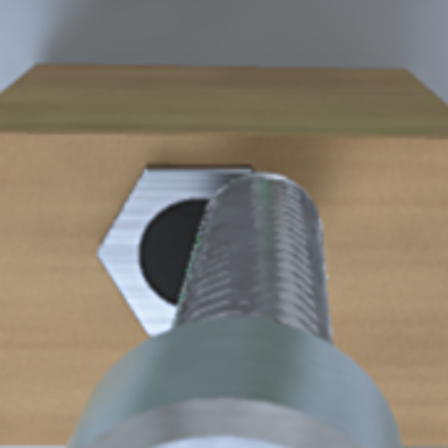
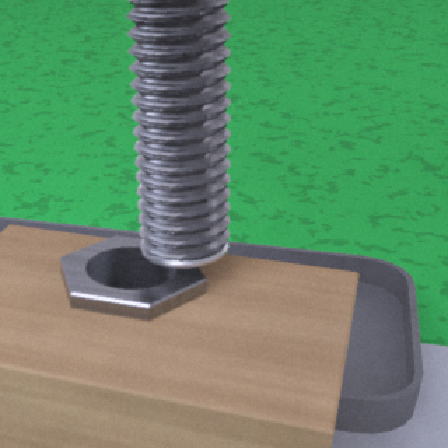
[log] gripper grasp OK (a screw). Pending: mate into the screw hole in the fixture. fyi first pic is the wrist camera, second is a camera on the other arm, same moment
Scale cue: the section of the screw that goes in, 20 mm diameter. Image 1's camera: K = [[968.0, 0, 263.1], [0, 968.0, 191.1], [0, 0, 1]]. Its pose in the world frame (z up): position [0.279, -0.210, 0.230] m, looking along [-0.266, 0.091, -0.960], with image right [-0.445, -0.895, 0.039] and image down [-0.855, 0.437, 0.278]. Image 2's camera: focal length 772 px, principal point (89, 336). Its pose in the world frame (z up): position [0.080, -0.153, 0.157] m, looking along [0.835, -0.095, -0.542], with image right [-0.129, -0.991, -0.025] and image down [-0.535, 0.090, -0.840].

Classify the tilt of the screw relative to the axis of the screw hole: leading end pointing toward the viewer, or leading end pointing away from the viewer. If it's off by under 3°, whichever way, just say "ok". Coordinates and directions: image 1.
ok
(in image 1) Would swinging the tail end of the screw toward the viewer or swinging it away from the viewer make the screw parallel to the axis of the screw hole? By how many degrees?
0°
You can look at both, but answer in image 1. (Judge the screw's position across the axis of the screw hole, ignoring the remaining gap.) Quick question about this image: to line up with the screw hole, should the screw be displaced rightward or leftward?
It should be displaced leftward.
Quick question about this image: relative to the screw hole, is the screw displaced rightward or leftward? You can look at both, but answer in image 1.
It's displaced rightward.
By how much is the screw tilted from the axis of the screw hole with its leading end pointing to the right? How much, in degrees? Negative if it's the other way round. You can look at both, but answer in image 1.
4
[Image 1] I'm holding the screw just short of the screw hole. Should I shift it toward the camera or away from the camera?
I should shift it away from the camera.
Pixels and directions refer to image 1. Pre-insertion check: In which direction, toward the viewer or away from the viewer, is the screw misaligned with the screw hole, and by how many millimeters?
Toward the viewer, 5.8 mm
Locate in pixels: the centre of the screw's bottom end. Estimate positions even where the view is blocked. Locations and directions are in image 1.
(262, 227)
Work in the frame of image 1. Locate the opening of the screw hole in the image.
(198, 255)
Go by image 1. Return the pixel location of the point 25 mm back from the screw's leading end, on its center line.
(256, 283)
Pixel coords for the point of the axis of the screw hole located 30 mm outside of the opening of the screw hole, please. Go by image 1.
(192, 329)
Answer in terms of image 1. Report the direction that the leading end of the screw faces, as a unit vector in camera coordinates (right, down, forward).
[0.03, -0.28, 0.96]
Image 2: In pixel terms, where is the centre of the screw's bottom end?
(184, 249)
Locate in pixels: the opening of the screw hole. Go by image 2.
(131, 267)
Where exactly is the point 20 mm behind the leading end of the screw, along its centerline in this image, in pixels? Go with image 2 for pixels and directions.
(182, 163)
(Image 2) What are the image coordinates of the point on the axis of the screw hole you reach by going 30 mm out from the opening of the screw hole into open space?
(131, 135)
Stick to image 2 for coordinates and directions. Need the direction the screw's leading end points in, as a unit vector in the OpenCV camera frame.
[0.09, 0.85, 0.52]
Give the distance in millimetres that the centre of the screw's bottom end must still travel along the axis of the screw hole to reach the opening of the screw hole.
3.0 mm
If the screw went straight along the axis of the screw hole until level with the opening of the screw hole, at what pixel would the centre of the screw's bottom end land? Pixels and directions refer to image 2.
(184, 261)
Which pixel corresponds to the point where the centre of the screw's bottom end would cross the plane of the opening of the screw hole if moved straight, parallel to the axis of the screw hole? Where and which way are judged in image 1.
(261, 222)
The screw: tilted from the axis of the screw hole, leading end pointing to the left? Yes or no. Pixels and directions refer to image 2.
No
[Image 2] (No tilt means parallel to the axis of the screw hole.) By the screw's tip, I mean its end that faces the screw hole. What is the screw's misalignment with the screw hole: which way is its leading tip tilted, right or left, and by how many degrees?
Right, 4 degrees
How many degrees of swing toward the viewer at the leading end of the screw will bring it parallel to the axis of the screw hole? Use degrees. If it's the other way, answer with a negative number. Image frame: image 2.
-1
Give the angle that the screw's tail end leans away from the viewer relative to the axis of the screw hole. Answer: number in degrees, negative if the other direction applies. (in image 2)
1
